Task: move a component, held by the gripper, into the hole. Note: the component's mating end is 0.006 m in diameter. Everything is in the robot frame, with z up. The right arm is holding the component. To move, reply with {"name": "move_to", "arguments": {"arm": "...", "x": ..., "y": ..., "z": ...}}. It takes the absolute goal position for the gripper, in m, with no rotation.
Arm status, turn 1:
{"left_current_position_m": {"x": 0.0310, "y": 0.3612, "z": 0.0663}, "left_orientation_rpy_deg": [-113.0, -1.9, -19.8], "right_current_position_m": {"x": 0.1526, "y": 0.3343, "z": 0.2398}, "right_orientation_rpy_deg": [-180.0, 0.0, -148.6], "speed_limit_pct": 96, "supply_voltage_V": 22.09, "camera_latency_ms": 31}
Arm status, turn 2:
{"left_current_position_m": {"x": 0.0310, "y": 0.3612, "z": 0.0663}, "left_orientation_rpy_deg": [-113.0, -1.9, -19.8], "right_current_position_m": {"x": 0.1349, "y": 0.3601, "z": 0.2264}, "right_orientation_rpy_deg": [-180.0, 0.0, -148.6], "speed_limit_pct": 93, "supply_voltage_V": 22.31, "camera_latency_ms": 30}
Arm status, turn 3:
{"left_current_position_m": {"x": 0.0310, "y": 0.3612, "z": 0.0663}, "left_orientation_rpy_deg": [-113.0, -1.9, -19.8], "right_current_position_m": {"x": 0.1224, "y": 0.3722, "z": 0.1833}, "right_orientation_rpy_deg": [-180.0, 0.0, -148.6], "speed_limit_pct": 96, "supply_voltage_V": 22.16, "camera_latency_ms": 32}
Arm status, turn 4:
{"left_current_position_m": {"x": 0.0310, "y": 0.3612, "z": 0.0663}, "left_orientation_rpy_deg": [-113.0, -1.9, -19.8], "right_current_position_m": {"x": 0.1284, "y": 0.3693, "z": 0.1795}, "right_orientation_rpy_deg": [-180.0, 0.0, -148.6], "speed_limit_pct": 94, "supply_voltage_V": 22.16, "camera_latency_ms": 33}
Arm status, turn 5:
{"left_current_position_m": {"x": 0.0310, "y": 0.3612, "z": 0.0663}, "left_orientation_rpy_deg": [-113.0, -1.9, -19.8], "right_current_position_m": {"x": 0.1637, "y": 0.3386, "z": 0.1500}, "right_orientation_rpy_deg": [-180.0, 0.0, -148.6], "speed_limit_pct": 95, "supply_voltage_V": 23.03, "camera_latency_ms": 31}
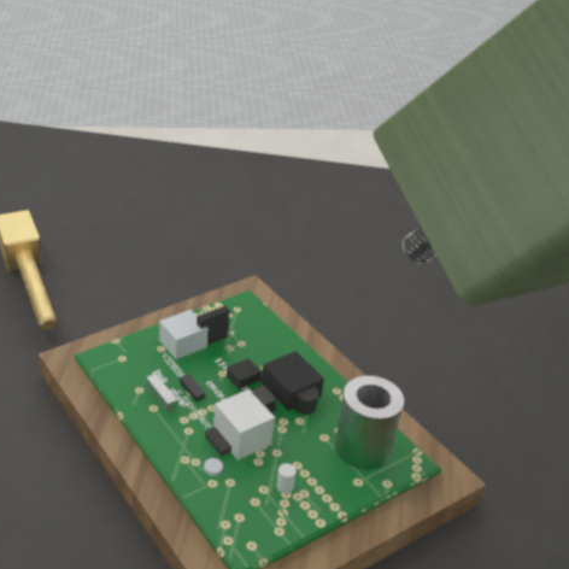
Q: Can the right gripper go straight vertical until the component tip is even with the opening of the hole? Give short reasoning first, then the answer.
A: Now at {"x": 0.1637, "y": 0.3386, "z": 0.1500}
Move by {"x": 0.0000, "y": 0.0000, "z": -0.0356}
x: 0.1637 + 0.0000 = 0.1637
y: 0.3386 + 0.0000 = 0.3386
z: 0.1500 - 0.0356 = 0.1144
Answer: {"name": "move_to", "arguments": {"arm": "right", "x": 0.1637, "y": 0.3386, "z": 0.1144}}
